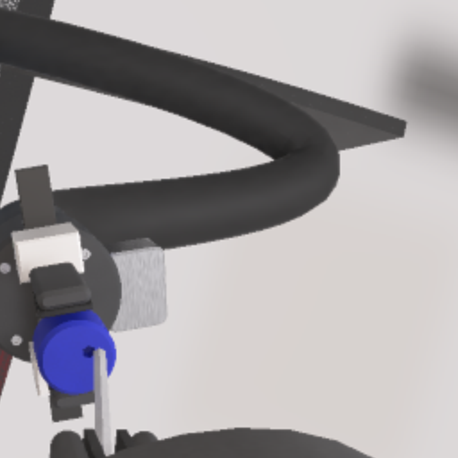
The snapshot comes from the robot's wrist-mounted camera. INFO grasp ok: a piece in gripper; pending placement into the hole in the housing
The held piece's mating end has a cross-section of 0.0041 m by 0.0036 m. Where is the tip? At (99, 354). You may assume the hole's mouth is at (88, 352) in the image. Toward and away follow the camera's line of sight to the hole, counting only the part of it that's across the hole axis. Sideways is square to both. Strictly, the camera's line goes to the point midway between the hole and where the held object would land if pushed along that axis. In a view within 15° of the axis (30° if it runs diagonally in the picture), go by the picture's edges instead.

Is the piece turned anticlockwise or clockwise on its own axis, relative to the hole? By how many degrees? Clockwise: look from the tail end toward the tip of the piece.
Can't tell exactly from this view: somewhere between 12° clockwise and 25° anticlockwise. I'd look again from closer, or from another side.
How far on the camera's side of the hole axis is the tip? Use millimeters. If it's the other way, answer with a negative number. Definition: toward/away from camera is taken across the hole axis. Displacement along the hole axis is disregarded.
7
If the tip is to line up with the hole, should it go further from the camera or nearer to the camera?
further
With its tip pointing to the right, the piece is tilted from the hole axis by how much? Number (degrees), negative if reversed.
9
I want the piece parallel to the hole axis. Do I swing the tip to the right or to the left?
left
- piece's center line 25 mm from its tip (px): (101, 388)
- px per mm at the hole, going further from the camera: 2.7
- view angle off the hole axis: 22°
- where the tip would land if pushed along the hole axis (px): (87, 330)
